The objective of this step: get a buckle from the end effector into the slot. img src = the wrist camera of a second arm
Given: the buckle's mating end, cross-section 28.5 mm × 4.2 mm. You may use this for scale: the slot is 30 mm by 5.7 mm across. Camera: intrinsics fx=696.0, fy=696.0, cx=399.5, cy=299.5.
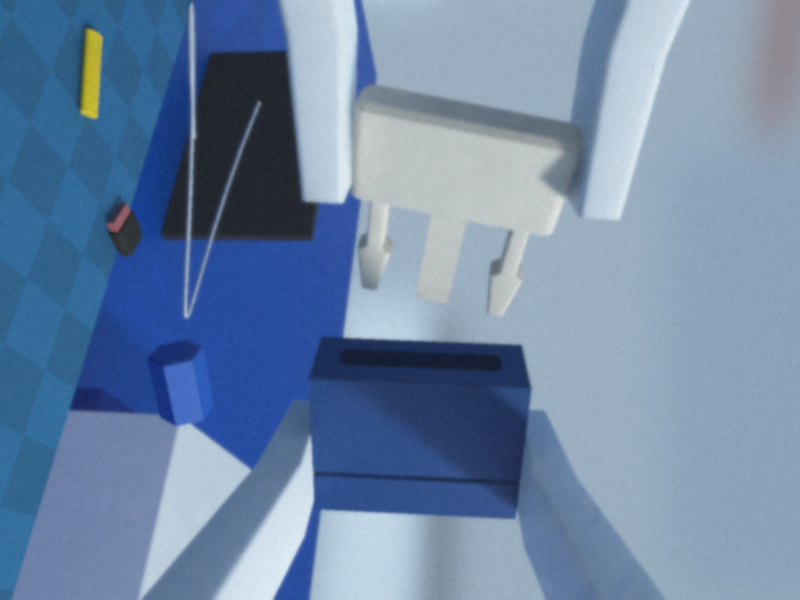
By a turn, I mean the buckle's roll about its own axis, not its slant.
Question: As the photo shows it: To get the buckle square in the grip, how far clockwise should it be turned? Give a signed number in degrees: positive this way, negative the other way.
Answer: -7
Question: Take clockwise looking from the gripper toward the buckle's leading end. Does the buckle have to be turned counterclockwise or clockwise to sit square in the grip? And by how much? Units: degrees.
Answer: 7° counterclockwise
